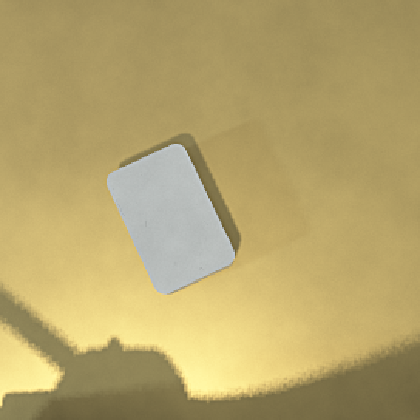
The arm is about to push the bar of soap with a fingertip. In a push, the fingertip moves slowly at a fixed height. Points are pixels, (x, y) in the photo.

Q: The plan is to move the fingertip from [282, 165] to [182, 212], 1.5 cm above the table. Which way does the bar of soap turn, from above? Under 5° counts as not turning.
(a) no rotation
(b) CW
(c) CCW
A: a
